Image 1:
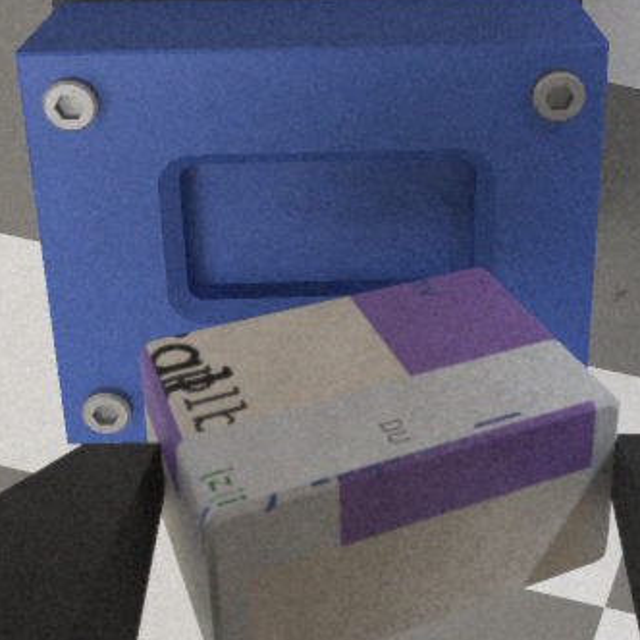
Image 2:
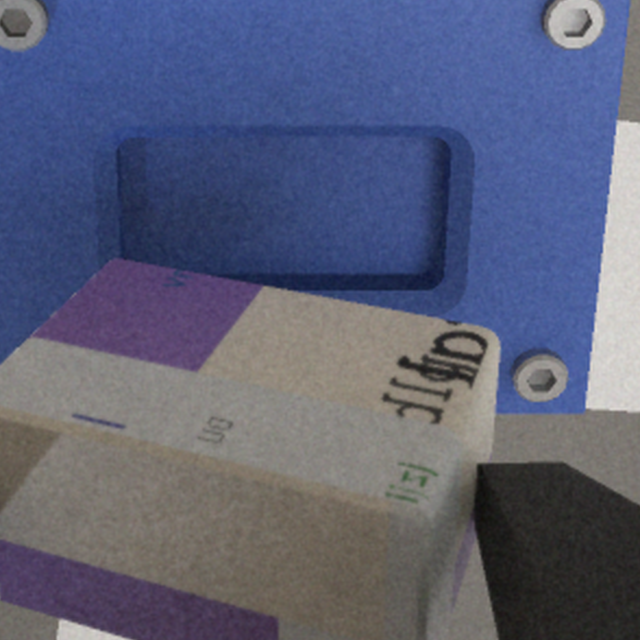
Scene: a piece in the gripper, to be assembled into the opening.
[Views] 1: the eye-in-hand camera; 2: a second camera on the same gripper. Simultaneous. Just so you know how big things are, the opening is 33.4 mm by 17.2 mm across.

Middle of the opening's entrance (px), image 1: (329, 238)
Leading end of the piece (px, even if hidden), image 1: (325, 376)
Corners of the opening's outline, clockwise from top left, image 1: (175, 172), (478, 165), (475, 301), (186, 309)
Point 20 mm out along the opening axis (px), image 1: (326, 335)
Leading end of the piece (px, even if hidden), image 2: (292, 378)
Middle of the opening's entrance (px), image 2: (283, 224)
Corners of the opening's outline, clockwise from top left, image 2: (113, 145), (455, 144), (446, 300), (120, 301)
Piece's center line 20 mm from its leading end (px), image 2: (191, 537)
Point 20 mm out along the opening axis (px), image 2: (290, 330)
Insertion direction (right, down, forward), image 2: [0.00, -0.35, 0.94]
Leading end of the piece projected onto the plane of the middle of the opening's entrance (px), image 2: (283, 225)
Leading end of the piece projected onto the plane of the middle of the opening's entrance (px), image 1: (330, 237)
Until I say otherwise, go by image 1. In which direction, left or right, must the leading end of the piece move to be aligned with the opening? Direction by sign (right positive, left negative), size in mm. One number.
0
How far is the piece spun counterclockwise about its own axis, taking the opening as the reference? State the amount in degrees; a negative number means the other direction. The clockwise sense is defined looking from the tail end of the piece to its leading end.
0
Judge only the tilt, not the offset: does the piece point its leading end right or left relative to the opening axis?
Left
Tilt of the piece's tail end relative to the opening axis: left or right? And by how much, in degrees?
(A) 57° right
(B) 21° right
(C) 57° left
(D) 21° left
B
